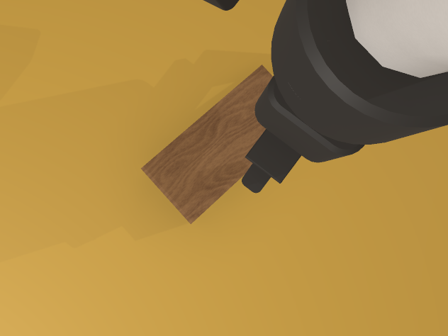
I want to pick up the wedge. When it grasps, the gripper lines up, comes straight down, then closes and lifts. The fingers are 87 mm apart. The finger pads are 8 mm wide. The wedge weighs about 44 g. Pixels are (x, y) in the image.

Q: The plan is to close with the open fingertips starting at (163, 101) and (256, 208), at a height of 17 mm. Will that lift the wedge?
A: Yes.
